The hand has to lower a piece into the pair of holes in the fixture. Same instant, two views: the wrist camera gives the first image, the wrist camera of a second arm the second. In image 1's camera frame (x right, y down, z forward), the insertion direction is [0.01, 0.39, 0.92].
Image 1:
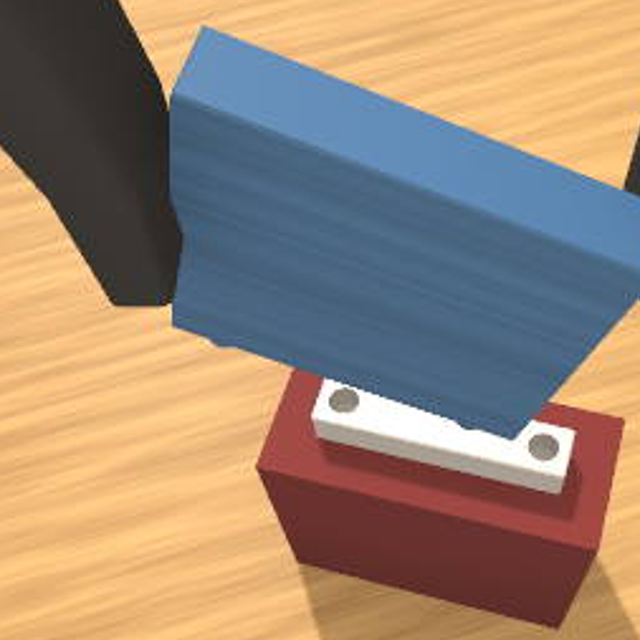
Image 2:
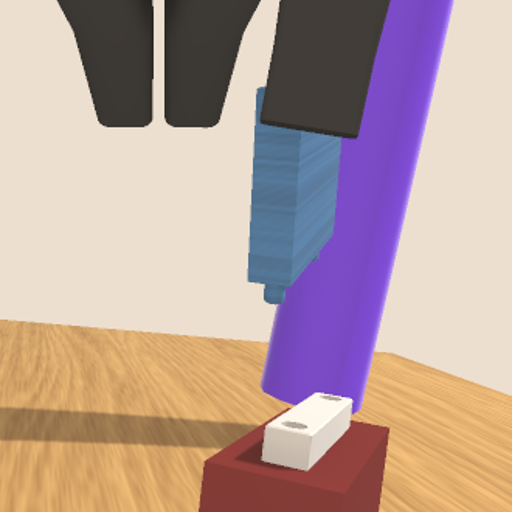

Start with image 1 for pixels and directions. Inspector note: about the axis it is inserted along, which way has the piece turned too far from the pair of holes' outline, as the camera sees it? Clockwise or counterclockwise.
counterclockwise
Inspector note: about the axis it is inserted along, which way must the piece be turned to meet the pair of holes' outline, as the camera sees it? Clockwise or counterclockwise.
clockwise
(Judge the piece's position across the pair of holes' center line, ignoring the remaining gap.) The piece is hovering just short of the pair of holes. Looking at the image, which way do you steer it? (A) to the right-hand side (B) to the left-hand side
A
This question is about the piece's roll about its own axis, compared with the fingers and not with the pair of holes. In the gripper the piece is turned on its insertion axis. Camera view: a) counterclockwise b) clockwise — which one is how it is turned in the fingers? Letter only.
b
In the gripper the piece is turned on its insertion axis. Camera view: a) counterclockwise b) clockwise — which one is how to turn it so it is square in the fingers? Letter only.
a
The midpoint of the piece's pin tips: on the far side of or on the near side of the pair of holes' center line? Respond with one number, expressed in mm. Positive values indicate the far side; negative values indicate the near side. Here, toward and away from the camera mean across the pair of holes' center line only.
-8.4
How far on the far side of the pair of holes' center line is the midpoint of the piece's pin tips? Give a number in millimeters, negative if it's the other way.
-8.4
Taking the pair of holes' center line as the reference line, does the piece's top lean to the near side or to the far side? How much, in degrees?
Near side, 4°
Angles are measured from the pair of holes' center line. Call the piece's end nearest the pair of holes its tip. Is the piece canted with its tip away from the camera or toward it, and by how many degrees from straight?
Tip away from the camera, 4°
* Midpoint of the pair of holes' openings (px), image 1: (442, 423)
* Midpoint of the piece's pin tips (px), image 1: (348, 377)
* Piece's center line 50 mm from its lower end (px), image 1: (422, 186)
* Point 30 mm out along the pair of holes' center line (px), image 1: (444, 345)
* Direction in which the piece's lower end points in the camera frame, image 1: [-0.26, 0.33, 0.91]
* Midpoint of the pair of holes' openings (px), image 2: (314, 410)
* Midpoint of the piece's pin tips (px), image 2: (293, 278)
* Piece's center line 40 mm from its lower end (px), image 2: (302, 141)
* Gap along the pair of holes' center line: 34.7 mm
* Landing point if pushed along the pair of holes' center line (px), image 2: (279, 394)
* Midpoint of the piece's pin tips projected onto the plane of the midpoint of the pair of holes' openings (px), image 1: (363, 464)
